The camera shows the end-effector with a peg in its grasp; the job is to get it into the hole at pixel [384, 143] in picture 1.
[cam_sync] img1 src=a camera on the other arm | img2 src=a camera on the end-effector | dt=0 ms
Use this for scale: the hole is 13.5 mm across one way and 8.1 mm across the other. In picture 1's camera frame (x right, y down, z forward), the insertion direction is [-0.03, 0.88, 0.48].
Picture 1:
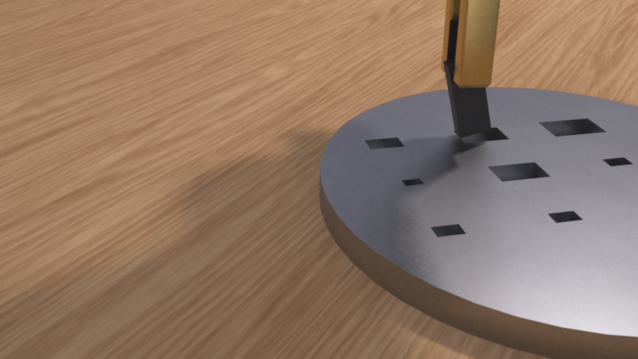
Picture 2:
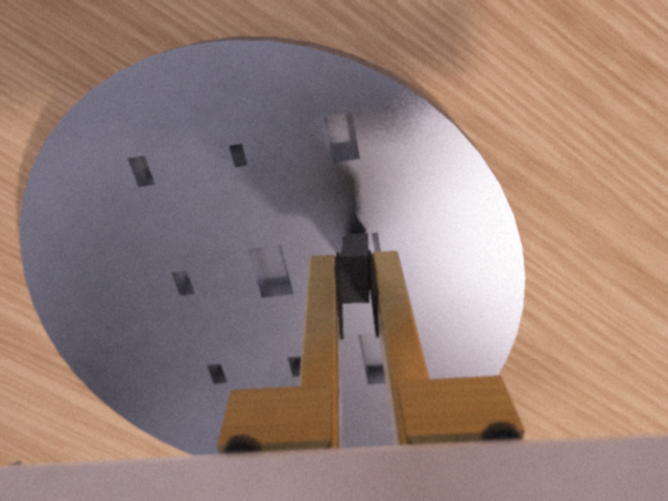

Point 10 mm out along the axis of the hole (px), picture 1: (386, 119)
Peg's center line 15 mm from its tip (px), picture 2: (356, 265)
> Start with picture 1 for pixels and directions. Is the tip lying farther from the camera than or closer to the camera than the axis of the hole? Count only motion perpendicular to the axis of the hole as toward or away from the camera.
Farther
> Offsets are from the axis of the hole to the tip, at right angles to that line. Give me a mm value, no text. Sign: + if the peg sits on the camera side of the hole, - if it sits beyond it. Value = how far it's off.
-13
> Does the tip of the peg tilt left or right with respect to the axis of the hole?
Right
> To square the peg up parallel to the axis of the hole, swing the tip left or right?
Left
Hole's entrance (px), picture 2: (342, 138)
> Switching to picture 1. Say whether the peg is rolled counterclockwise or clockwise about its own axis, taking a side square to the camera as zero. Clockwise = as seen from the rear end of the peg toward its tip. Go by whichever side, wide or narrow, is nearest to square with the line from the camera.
Counterclockwise
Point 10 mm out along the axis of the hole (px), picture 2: (339, 148)
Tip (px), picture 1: (472, 130)
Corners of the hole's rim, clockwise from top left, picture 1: (364, 140), (397, 137), (404, 146), (370, 149)
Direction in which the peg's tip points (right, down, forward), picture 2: [0.08, -0.22, 0.97]
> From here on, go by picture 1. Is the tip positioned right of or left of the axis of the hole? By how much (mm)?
33 mm right
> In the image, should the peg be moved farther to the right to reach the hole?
No
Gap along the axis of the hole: 3 mm
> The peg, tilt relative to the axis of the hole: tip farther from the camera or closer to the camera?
Farther
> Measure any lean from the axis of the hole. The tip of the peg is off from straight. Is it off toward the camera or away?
away
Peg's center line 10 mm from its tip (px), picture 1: (469, 107)
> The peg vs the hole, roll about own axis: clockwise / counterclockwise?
Clockwise
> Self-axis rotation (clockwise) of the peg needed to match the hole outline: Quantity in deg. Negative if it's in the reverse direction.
-6.5
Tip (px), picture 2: (357, 253)
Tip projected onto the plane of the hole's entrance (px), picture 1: (471, 137)
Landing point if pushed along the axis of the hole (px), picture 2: (358, 248)
